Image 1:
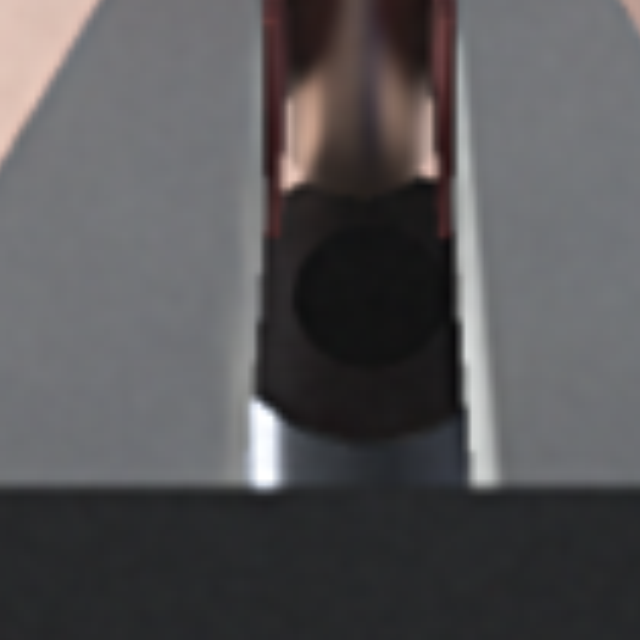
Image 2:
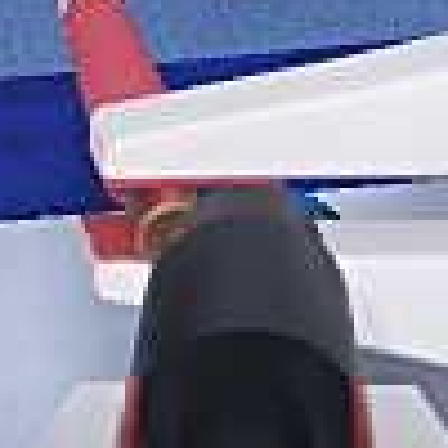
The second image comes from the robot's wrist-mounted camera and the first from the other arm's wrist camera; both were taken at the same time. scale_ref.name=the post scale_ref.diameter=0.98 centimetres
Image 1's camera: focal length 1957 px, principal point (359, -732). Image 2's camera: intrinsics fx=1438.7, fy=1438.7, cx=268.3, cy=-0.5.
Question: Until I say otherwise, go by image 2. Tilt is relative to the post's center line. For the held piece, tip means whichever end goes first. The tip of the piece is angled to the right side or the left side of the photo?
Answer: It is angled to the right side.

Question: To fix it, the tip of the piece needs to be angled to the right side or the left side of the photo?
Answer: It needs to be angled to the left side.

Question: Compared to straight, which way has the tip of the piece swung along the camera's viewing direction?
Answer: Away from the camera

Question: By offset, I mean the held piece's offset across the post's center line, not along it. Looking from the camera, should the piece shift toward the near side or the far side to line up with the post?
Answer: Near side

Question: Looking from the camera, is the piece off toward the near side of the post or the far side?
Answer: Far side

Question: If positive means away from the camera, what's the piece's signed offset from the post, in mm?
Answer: +5 mm

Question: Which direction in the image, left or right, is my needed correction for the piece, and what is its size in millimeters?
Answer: Left, 8 mm

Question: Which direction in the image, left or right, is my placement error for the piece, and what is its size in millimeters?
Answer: Right, 8 mm
